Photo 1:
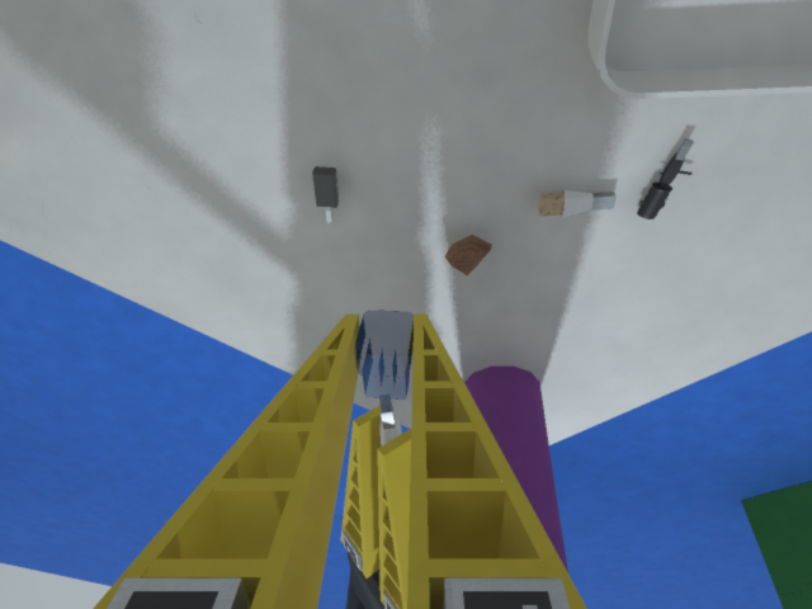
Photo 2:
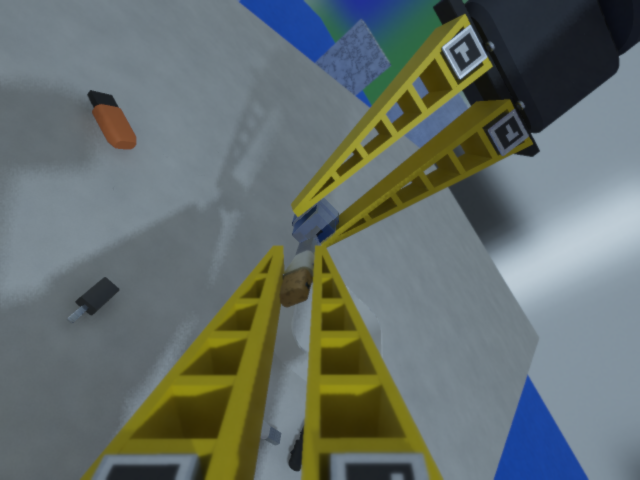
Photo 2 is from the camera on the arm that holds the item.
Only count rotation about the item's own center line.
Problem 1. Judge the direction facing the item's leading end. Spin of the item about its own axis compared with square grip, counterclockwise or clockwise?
clockwise

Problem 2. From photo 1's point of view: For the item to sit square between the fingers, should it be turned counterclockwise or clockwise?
counterclockwise

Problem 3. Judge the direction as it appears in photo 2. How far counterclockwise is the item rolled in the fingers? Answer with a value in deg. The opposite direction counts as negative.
31
